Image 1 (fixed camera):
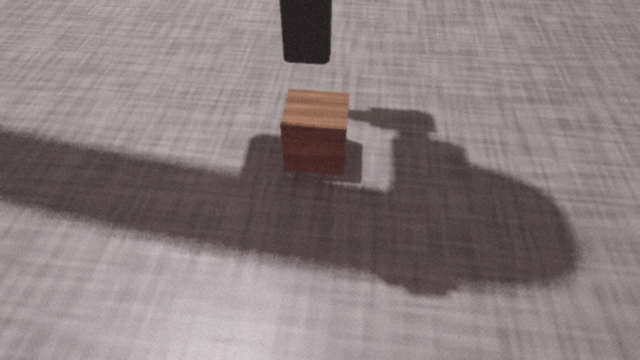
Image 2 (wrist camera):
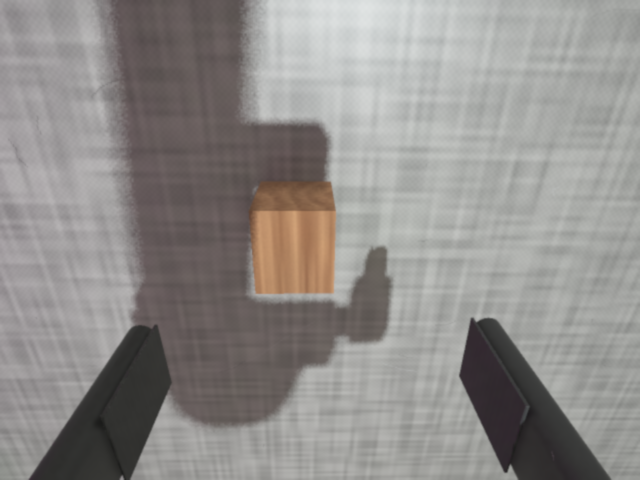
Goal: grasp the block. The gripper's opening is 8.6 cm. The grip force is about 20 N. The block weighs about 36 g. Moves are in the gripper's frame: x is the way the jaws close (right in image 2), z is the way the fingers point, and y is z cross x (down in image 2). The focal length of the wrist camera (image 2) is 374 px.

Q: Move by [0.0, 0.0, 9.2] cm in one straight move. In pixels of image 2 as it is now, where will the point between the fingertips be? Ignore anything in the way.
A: [313, 224]

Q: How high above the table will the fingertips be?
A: 1.1 cm

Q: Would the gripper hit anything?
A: No

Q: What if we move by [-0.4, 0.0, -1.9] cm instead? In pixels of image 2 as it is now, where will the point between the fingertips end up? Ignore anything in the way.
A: [298, 408]

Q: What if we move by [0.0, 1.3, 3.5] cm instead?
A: [315, 314]
